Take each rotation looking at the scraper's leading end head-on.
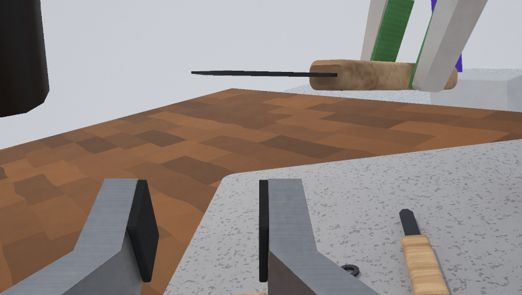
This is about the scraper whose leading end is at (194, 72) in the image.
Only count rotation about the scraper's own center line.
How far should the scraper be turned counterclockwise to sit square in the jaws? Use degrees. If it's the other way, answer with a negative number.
-16
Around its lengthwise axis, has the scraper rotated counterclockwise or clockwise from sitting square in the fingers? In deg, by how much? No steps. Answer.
Counterclockwise, 16 deg
